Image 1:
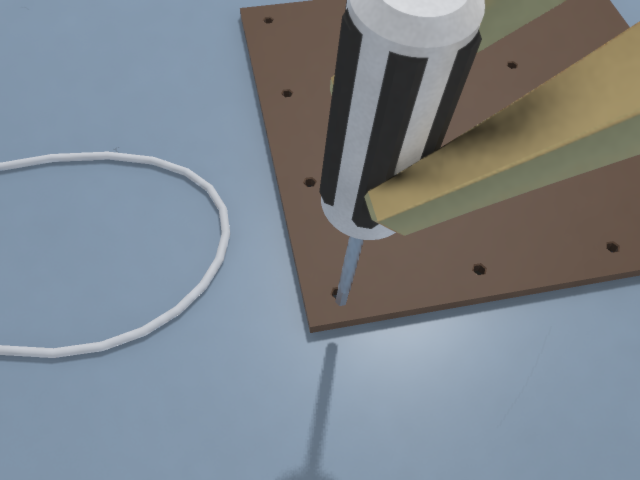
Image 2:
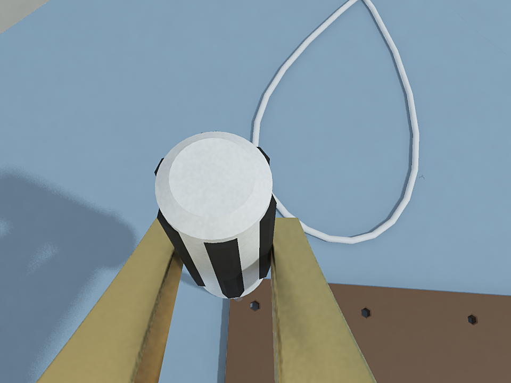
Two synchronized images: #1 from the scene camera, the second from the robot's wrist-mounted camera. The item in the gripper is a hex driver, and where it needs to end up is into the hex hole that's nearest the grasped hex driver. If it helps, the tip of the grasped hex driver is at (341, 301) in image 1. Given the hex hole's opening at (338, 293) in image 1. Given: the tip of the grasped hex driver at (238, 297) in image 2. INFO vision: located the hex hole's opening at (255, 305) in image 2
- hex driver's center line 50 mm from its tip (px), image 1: (361, 218)
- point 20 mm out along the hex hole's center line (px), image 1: (341, 259)
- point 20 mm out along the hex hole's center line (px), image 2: (261, 295)
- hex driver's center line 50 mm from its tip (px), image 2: (232, 268)
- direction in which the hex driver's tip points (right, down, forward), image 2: [0.00, 0.38, 0.92]
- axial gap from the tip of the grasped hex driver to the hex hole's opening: 0.85 cm
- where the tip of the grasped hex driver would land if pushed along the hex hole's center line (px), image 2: (236, 301)
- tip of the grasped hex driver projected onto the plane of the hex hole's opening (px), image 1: (339, 314)
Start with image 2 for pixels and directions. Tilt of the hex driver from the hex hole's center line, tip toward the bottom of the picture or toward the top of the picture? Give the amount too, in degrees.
up, 1.2°
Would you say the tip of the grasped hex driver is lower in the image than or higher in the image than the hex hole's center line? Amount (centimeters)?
higher, 0.15 cm
